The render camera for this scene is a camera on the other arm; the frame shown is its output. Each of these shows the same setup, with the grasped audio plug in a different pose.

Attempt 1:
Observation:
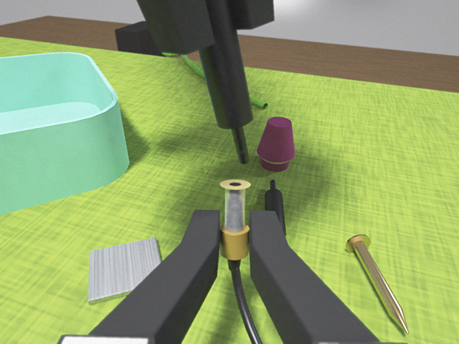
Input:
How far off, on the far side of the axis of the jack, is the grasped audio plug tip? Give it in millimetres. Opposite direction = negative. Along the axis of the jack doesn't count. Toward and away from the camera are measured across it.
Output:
-0.6
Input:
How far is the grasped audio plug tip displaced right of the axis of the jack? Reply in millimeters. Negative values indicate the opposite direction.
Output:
2.8
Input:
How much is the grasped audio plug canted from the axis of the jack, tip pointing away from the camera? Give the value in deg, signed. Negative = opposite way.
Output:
17
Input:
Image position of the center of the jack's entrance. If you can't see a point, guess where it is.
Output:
[235, 184]

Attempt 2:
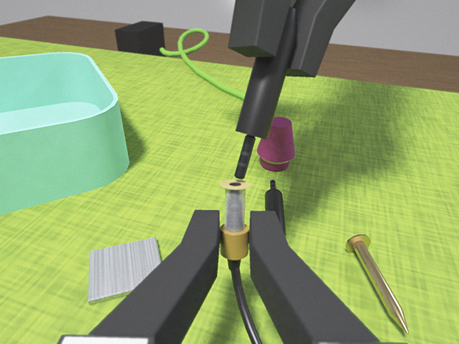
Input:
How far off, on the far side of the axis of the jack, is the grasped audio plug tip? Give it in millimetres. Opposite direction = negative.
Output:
1.8
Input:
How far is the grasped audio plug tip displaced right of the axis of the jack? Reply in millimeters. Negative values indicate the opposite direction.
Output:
1.1
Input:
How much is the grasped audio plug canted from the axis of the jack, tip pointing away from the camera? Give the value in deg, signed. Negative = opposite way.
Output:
-10
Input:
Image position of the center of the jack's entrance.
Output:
[235, 184]
